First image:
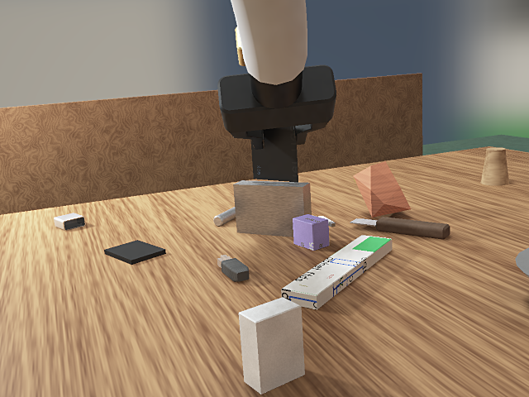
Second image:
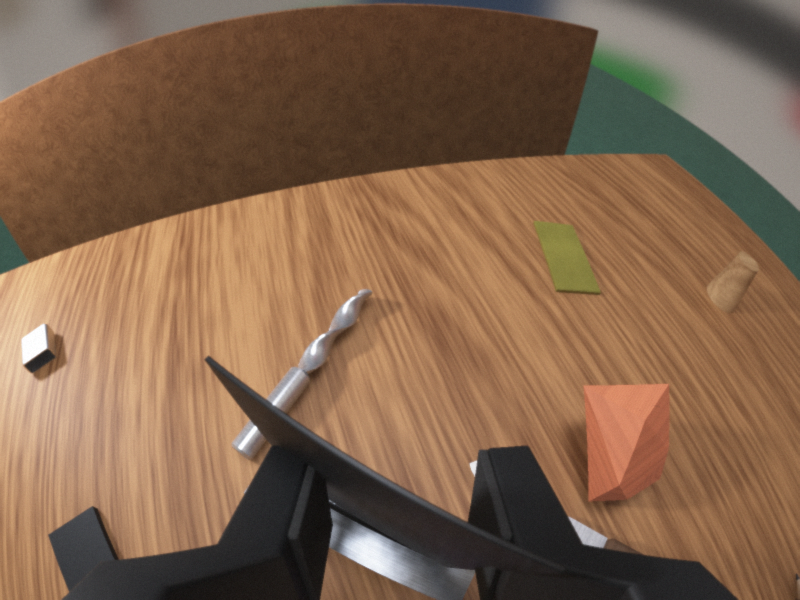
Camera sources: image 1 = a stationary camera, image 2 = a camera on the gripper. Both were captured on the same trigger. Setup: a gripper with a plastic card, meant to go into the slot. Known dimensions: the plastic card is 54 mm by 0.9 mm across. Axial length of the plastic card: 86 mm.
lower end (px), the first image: (275, 180)
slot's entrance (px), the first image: (274, 183)
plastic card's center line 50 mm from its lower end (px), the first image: (272, 134)
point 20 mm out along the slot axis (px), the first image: (273, 164)
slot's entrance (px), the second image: (372, 527)
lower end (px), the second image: (374, 526)
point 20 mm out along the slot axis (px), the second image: (370, 518)
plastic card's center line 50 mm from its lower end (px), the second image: (371, 507)
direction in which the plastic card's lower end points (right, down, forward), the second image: [-0.05, 0.62, 0.79]
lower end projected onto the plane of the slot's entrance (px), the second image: (374, 527)
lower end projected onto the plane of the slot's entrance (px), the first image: (275, 183)
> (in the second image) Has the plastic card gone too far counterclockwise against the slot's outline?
No
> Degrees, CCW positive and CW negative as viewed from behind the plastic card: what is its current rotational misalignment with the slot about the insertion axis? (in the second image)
-4°
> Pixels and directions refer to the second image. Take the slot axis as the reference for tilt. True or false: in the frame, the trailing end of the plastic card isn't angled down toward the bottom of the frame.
False
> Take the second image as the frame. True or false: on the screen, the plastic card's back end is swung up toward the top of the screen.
False
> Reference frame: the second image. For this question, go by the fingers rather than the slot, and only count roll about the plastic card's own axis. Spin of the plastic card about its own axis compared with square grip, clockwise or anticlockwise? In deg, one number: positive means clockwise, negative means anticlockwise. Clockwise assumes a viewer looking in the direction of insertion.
+31
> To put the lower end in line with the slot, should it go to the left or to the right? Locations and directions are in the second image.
left
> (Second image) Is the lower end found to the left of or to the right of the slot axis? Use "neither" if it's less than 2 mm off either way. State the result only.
neither
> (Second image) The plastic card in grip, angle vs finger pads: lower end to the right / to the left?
left
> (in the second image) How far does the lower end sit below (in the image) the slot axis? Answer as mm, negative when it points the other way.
-0.1
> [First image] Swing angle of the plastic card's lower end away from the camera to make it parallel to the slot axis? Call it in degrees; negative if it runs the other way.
-3
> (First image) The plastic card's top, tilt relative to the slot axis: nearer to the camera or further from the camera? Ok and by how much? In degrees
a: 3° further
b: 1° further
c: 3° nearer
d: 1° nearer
c
